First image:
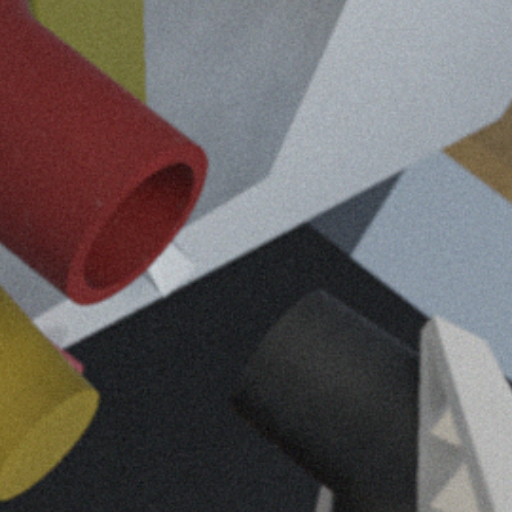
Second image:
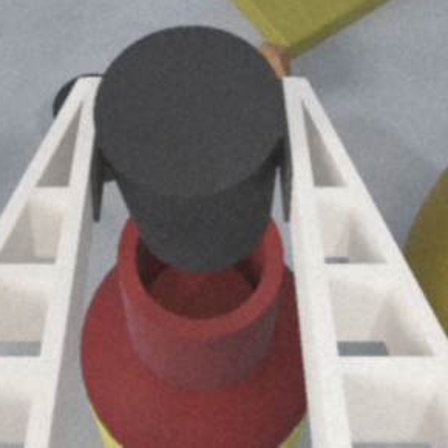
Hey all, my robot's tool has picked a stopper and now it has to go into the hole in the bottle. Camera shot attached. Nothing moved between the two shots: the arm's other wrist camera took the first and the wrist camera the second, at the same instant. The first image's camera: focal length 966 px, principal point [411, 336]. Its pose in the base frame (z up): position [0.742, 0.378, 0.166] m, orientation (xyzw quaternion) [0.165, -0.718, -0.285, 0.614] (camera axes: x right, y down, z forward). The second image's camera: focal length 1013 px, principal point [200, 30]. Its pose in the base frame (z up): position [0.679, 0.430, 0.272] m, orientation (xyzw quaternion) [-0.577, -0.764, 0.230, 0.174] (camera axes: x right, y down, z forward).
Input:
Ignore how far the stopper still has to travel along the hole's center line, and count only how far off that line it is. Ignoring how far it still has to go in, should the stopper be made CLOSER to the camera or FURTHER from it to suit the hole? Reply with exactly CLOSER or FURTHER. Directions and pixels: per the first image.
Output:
FURTHER
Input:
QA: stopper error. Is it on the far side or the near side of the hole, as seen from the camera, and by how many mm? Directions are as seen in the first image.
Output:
Near side, 2 mm
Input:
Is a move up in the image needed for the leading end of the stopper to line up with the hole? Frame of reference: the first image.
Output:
yes
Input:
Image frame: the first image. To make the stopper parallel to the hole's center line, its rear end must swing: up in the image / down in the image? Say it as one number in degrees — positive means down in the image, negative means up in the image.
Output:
1.6
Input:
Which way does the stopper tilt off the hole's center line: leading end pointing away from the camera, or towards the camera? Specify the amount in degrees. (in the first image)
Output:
3.4° away
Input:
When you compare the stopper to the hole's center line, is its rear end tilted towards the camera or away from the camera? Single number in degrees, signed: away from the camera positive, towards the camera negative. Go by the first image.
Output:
-3.4
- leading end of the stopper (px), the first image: [278, 350]
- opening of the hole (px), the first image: [141, 227]
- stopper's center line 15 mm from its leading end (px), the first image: [371, 419]
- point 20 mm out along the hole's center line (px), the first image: [257, 318]
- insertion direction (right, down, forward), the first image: [-0.79, -0.61, 0.08]
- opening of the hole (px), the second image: [200, 254]
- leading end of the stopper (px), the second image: [202, 203]
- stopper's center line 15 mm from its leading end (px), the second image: [195, 157]
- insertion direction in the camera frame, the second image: [0.00, 0.55, 0.83]
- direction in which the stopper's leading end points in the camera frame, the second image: [0.06, 0.52, 0.85]
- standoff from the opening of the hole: 25 mm
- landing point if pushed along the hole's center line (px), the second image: [202, 269]
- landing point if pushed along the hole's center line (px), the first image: [129, 232]
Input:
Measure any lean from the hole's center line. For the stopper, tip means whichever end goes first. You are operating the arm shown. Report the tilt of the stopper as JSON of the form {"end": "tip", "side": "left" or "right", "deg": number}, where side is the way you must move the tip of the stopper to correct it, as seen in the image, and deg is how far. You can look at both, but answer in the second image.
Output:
{"end": "tip", "side": "left", "deg": 3.2}
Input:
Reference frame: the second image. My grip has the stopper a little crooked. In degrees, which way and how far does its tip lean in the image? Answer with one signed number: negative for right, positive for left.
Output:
-3.2°
